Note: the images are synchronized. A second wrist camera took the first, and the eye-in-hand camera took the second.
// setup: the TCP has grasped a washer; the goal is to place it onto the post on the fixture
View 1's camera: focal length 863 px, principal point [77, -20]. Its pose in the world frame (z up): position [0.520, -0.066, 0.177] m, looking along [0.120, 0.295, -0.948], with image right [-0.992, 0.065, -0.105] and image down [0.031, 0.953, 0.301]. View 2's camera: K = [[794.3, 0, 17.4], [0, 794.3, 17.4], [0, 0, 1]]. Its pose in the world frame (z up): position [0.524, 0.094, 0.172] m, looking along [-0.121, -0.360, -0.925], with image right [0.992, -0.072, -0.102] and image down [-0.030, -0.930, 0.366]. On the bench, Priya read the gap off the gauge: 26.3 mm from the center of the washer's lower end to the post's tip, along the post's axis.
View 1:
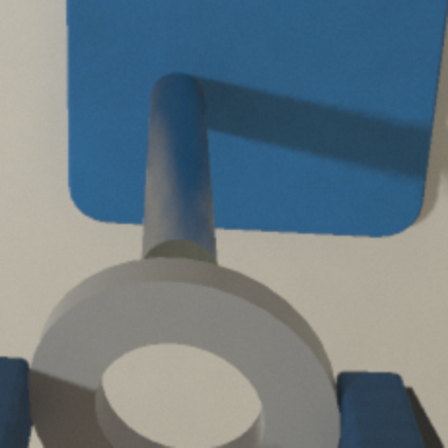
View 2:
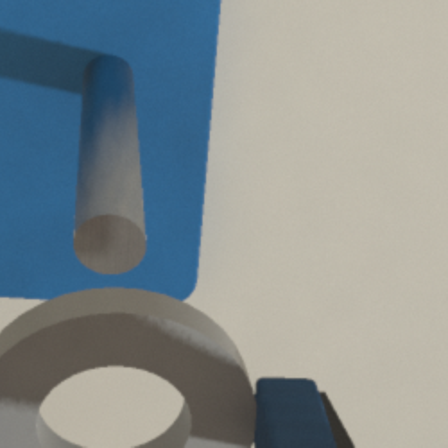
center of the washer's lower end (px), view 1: [181, 384]
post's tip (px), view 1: [179, 272]
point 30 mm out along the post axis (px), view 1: [181, 433]
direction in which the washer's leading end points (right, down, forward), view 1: [0.19, -0.30, 0.94]
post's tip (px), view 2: [109, 245]
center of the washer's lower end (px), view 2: [110, 395]
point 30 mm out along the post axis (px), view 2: [110, 397]
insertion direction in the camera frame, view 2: [0.10, -0.37, 0.93]
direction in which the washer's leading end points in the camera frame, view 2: [0.02, -0.37, 0.93]
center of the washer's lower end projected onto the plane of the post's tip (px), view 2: [109, 263]
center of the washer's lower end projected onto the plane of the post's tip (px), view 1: [179, 251]
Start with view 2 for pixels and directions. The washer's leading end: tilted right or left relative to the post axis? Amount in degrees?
left, 5 deg
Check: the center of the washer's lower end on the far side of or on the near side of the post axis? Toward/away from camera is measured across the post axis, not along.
far side
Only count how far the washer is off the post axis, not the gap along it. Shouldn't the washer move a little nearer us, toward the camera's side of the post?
Yes
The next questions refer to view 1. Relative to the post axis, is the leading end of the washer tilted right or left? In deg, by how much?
right, 5 deg
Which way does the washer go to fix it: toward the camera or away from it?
Away from the camera, 3.6 mm.
